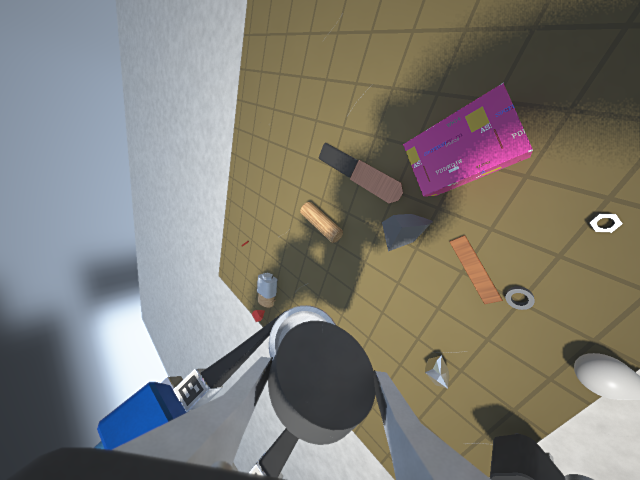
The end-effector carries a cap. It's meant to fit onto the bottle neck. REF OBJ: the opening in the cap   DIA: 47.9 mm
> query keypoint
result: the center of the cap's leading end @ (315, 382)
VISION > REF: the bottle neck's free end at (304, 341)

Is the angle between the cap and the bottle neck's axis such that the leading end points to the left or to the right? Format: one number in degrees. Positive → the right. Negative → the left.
-20.5
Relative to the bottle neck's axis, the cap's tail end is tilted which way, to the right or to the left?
right
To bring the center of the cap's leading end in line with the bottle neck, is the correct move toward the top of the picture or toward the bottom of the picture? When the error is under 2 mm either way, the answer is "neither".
up
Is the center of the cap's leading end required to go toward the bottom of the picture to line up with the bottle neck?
no
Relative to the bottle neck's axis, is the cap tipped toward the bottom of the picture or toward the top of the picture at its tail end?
up
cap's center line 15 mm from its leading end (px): (325, 367)
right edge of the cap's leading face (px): (359, 390)
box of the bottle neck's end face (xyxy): [269, 306, 339, 381]
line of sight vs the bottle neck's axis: 7.6°
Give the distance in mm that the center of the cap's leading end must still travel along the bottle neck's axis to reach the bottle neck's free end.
Unclear when looking along the axis: probably 10 to 27 mm. A look from the side would help.
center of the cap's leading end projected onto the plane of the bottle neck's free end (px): (316, 381)
